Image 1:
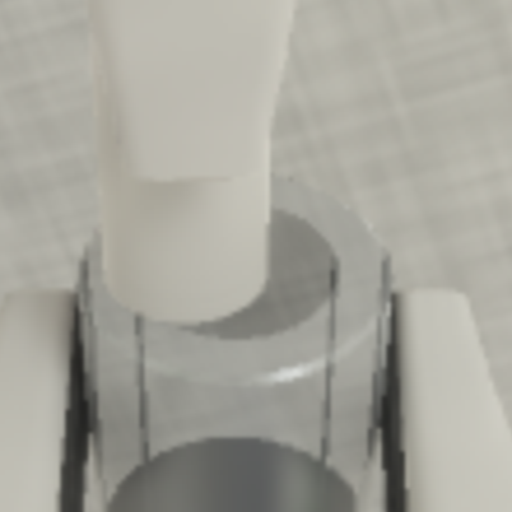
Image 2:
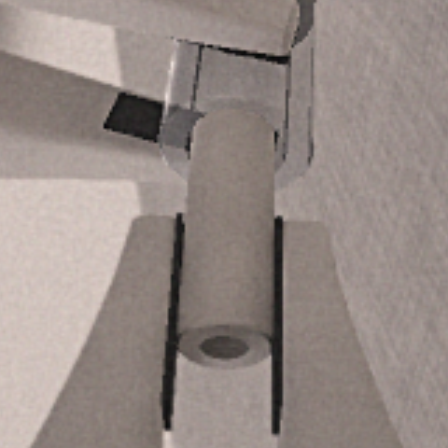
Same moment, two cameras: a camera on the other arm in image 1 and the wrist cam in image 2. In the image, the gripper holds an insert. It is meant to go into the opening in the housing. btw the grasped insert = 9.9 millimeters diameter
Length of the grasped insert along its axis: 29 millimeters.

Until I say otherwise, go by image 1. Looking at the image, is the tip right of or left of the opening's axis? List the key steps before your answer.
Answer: Tip at (185, 268), opening at (235, 267)
Gap along the axis ≈ 0.4 mm
Pushed straight in, it lands at (186, 273)
Its miss has a component of 49.5 px left
Scale that way ≈ 16.59 px/mm
Offset = 49.5 / 16.59 = 3.0 mm
Answer: left

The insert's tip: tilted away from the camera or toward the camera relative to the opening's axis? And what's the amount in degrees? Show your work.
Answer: If it were straight, the insert would be seen about 47° from end-on
It's seen about 50° from end-on
Its rear end leans 50 - 47 = 3° away from the camera, so its tip points toward the camera
Answer: toward, 3 degrees
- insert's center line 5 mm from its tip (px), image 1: (184, 203)
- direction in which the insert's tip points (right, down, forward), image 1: [-0.01, 0.91, 0.42]
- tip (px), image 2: (233, 136)
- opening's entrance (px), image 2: (235, 150)
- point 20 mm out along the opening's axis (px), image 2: (222, 287)
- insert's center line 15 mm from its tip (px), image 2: (228, 238)
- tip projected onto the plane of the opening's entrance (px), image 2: (233, 134)
